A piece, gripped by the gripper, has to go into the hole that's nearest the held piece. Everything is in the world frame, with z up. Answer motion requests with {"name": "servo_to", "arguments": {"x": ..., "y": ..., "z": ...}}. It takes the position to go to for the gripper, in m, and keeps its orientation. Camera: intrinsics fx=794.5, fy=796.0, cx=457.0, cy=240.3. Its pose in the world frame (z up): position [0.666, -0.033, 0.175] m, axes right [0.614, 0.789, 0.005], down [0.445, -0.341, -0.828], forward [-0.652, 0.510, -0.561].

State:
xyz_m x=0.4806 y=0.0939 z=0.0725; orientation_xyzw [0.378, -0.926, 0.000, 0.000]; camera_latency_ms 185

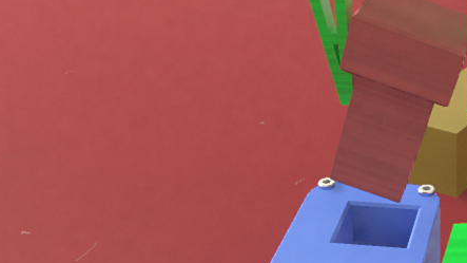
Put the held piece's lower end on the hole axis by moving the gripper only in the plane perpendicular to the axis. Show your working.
Now at x=0.4806 y=0.0939 z=0.0725
Move by x=0.0065 y=-0.0033 z=0.0000
x: 0.4806 + 0.0065 = 0.4871
y: 0.0939 - 0.0033 = 0.0906
z: 0.0725 + 0.0000 = 0.0725
=> {"name": "servo_to", "arguments": {"x": 0.4871, "y": 0.0906, "z": 0.0725}}
